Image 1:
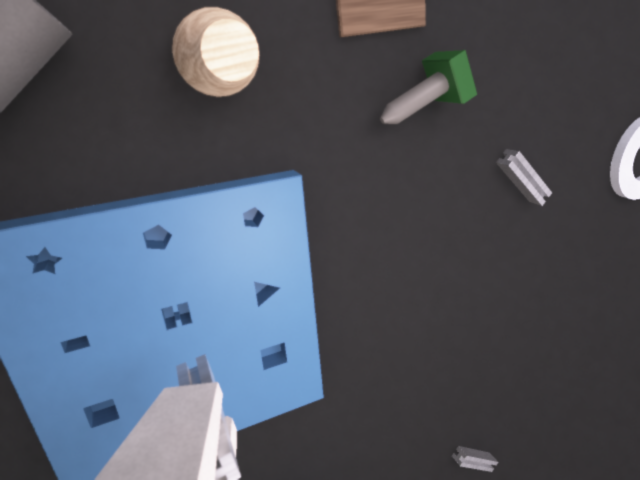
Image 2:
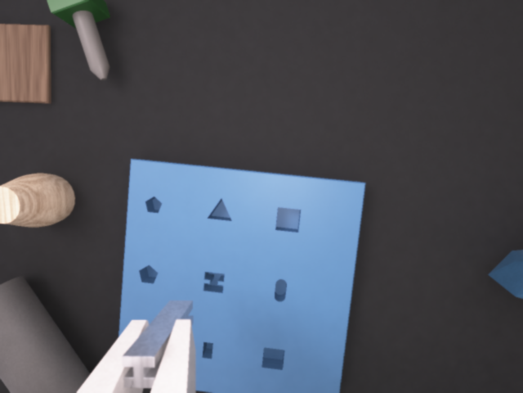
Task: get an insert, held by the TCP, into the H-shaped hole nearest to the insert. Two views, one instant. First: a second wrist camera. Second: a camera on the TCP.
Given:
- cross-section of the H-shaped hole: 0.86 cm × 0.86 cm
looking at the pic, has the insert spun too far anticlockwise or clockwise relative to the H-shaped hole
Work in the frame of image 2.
anticlockwise
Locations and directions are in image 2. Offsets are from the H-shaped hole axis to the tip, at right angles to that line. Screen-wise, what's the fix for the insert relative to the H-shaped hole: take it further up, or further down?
Take it further down on the screen.
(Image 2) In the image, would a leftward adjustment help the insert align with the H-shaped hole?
No
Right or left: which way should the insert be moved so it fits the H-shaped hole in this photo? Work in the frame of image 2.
right
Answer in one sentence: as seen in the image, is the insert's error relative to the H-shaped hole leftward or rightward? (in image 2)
Its error is leftward.
